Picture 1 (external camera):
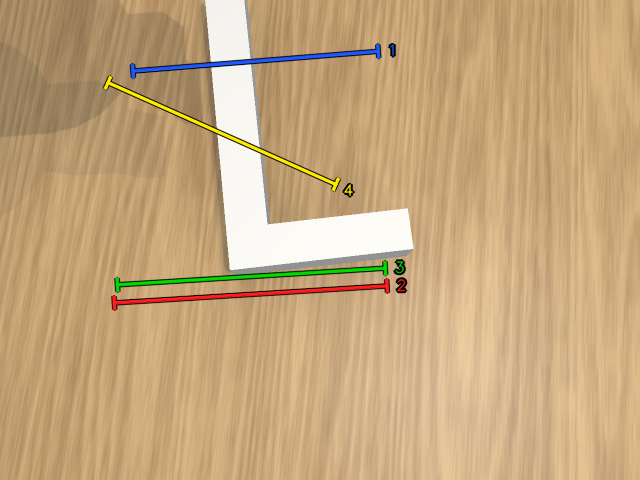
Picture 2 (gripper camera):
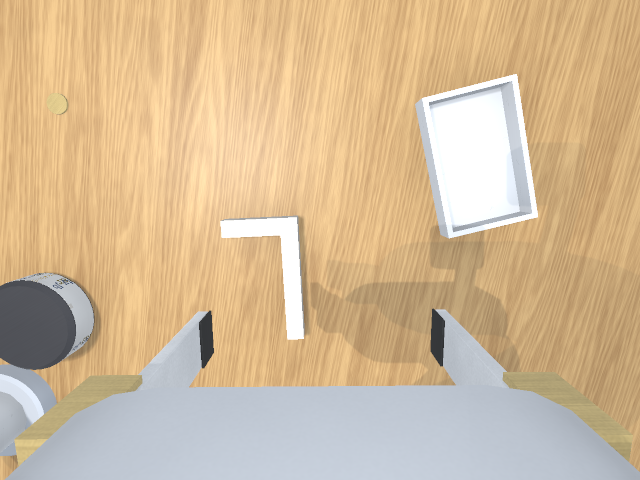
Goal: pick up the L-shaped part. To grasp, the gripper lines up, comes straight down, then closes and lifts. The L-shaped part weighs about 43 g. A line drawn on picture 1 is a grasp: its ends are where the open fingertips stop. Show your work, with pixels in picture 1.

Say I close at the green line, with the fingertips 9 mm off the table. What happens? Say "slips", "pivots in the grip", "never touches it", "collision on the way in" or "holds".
Open fingertips: (117, 284) and (385, 268)
Way in: a finger hits the L-shaped part at (387, 252).
Answer: collision on the way in
